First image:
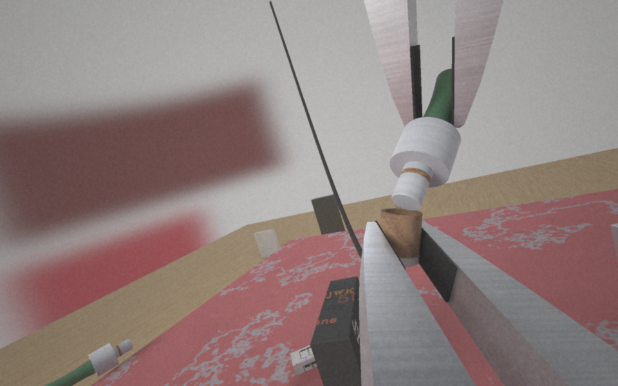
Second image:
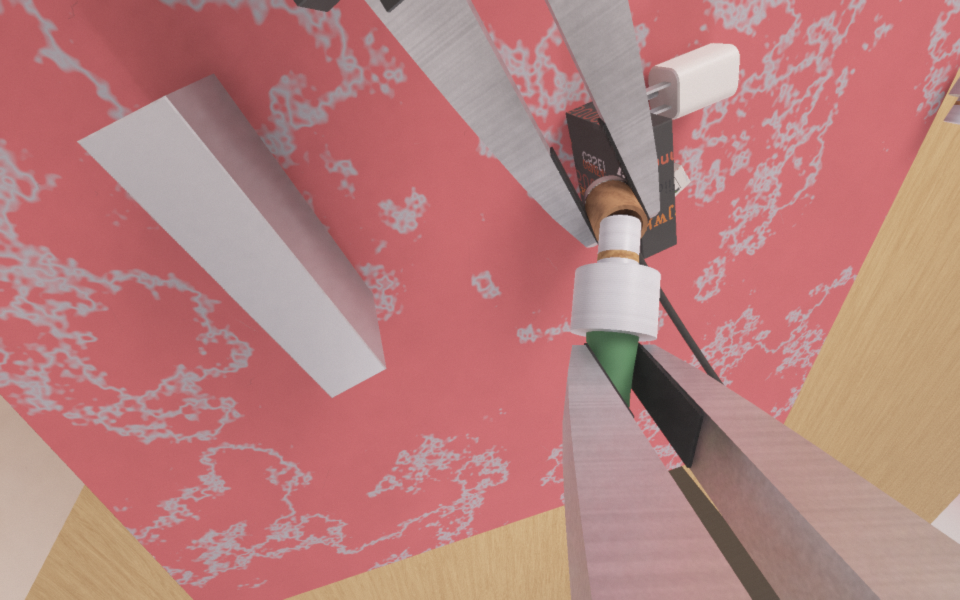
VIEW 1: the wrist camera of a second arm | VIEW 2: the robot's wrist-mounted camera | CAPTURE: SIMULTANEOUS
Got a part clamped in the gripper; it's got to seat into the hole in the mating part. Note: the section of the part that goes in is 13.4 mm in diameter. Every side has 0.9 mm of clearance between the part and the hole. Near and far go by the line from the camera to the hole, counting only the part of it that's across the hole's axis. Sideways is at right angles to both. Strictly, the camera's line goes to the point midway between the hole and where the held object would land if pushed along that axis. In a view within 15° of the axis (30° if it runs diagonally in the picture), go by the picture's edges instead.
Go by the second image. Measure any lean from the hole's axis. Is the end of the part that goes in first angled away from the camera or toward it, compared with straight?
toward

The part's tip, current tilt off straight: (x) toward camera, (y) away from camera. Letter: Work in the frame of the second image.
x

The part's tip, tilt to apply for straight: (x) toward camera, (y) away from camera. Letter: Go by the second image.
y

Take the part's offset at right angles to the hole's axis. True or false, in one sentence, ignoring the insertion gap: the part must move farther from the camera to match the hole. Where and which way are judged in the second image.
True, it must move farther from the camera.

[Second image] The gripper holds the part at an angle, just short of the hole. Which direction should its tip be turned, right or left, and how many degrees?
Left, 26 degrees

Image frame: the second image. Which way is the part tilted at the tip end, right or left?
Right

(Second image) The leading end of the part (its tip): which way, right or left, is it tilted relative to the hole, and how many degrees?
Right, 26°
